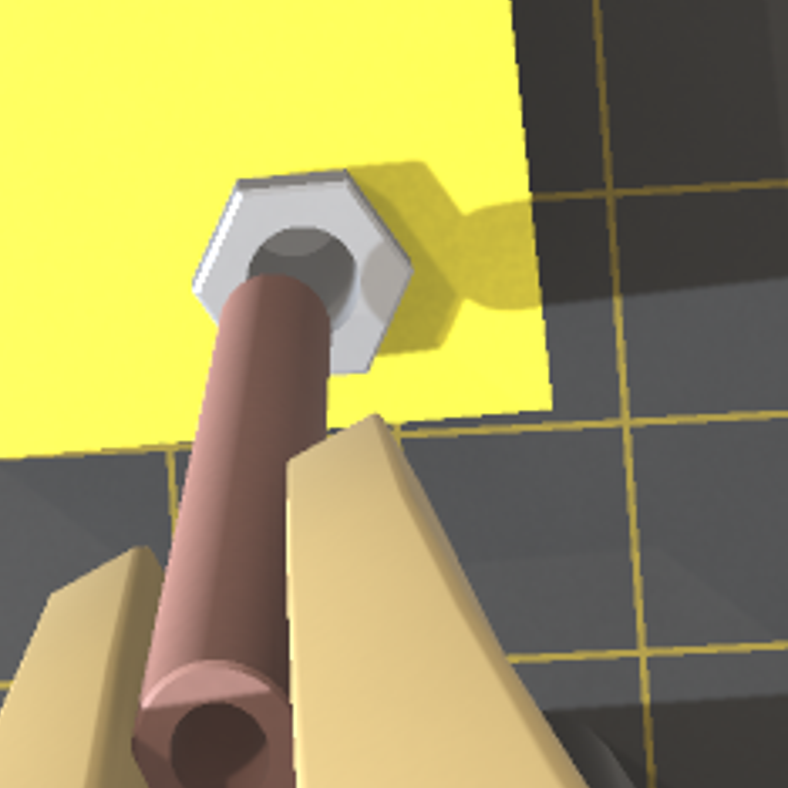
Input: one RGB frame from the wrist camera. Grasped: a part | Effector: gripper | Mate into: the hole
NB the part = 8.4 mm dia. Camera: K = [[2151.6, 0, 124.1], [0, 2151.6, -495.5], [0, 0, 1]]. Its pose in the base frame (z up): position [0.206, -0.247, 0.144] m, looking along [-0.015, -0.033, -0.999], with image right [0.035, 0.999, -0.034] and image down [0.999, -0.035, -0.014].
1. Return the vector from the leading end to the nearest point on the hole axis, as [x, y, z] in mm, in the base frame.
[-1.5, 2.4, 0.0]

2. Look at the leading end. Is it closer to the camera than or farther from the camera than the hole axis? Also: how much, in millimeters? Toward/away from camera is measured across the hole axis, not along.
farther, 1.3 mm

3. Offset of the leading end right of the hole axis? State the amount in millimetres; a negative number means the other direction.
-2.6

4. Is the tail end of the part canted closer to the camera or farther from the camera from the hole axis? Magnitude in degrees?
closer, 2°

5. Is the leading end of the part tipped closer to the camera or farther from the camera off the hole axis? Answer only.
farther

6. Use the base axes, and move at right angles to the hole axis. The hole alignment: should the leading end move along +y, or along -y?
+y

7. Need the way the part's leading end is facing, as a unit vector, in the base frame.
[0.04, 0.08, -1.00]

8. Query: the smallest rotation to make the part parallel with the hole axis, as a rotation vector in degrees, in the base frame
[-4, 2, 0]

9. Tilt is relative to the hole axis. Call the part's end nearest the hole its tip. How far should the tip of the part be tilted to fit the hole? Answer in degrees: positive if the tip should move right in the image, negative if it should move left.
-4°

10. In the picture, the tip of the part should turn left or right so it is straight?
left

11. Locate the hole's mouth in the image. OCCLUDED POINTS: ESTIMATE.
[303, 283]

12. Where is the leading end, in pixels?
[274, 330]

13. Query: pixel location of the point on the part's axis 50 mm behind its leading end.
[232, 654]

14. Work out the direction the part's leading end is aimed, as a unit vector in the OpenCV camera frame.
[0.11, 0.05, 0.99]

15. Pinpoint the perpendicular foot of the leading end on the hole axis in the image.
[307, 310]

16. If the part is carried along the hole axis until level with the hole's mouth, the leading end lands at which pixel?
[272, 303]

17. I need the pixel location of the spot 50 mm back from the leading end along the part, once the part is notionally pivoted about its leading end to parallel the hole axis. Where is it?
[310, 690]

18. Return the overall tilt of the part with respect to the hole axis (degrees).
5°
